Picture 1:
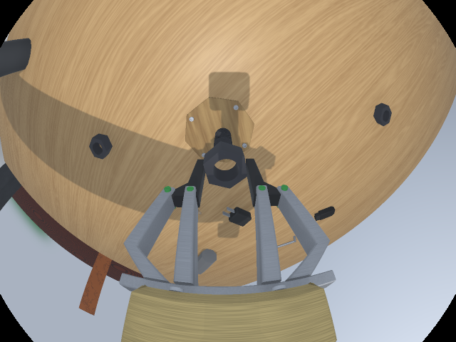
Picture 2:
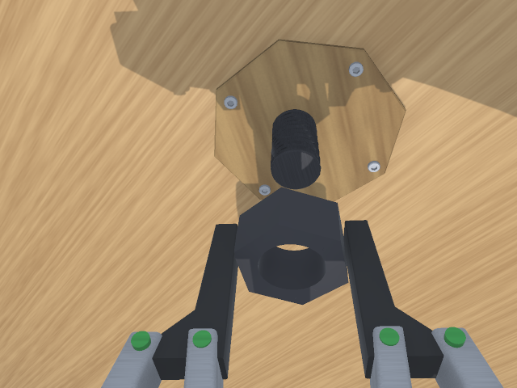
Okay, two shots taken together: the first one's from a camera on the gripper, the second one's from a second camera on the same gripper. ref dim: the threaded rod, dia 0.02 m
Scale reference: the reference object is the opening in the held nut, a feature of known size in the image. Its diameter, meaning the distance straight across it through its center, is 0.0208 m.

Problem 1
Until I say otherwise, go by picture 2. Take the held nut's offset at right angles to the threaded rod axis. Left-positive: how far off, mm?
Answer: 1.4 mm
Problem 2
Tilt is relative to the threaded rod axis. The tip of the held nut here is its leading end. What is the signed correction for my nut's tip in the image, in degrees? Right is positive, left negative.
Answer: -2°
